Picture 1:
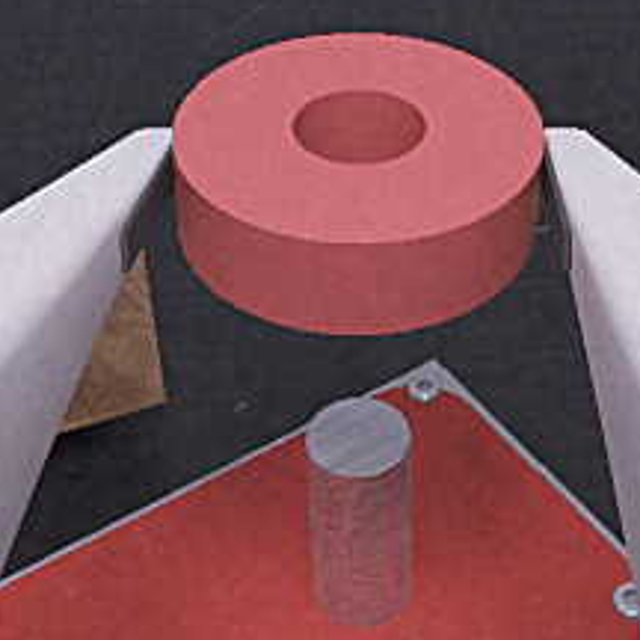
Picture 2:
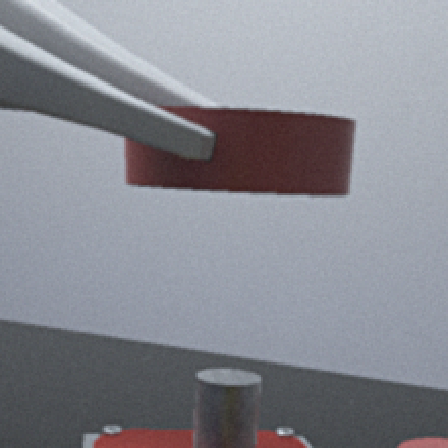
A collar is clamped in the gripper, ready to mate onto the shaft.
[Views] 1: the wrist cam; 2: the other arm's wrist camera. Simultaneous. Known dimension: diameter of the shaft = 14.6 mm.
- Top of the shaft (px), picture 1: (358, 436)
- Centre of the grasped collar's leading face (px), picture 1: (358, 212)
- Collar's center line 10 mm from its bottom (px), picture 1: (359, 146)
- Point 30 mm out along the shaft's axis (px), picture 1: (352, 267)
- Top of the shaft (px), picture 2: (228, 376)
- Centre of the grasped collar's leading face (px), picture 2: (238, 189)
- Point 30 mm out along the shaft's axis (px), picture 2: (237, 235)
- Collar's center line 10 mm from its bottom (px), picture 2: (240, 134)
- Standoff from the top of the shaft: 38.8 mm
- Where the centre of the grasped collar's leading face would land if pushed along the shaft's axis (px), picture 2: (226, 377)
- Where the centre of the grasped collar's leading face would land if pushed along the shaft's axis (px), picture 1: (364, 436)
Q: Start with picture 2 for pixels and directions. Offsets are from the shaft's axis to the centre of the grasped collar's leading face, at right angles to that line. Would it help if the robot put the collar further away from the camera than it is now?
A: Yes
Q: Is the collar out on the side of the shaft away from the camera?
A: No
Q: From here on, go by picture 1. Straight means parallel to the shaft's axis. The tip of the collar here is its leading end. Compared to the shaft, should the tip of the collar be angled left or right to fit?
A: Right.
